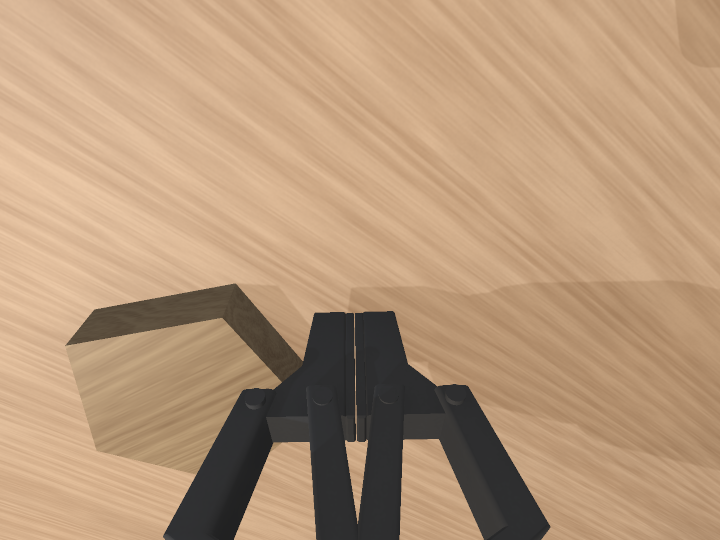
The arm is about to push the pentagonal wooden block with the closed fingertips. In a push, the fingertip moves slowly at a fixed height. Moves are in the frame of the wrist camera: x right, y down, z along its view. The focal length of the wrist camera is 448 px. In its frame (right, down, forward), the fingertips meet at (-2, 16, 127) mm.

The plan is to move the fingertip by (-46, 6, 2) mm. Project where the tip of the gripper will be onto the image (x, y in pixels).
(194, 343)

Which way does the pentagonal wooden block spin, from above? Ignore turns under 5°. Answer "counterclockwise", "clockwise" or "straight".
counterclockwise

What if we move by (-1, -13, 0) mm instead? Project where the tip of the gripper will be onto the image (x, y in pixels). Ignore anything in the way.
(350, 278)
